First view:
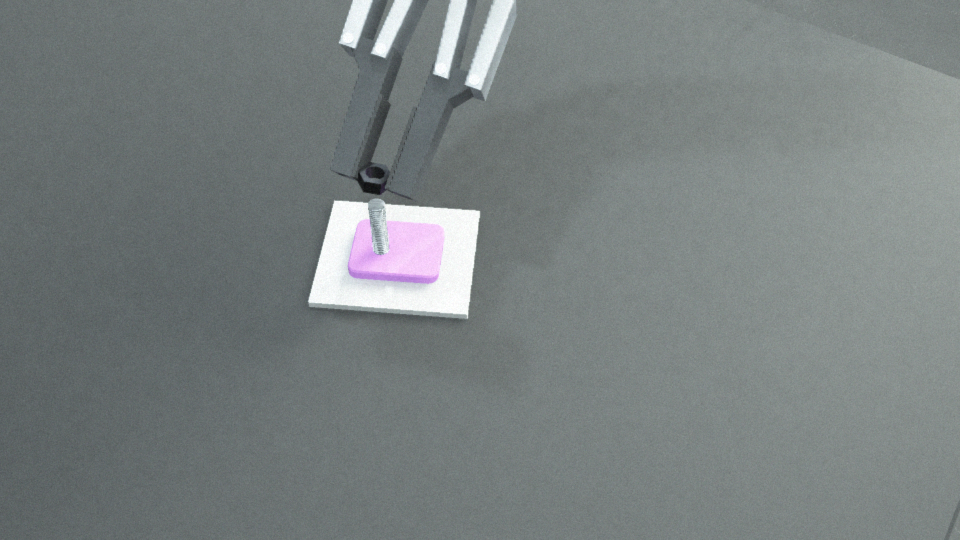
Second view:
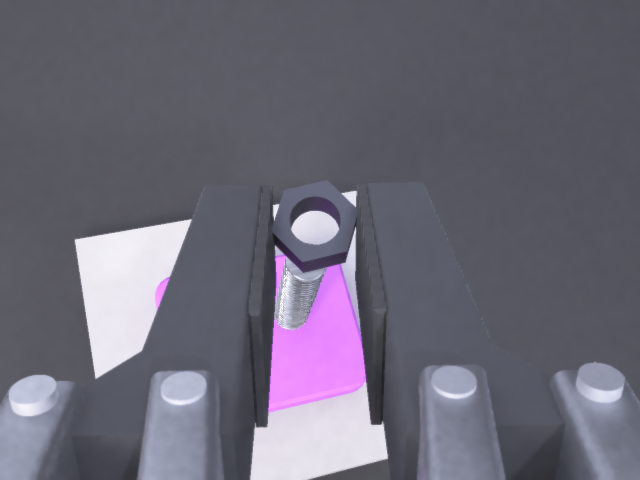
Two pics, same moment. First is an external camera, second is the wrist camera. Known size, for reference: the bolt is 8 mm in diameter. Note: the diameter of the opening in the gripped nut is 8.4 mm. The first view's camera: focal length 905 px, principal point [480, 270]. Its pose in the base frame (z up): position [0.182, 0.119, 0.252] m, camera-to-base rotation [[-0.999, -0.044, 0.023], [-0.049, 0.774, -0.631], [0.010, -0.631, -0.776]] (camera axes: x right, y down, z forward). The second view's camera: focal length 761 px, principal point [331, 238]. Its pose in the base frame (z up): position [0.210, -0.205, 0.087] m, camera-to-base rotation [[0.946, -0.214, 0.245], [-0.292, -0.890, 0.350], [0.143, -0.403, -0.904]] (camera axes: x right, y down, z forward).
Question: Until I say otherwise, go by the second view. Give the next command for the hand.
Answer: Tilt the gripped nut's upper end 5.5° right and 7.4° to the far side, pivoting on its leading end. Then guide it straight on.
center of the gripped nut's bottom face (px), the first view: [373, 184]
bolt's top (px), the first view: [376, 204]
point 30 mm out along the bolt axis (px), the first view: [370, 155]
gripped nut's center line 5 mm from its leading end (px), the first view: [374, 175]
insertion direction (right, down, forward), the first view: [-0.01, 0.63, 0.78]
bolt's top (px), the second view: [306, 261]
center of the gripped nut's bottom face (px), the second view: [315, 233]
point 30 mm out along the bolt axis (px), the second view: [329, 186]
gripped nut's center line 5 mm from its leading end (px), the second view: [315, 223]
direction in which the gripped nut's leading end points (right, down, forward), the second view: [-0.02, 0.31, 0.95]
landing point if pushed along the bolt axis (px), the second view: [306, 261]
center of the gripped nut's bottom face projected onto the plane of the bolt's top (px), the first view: [376, 204]
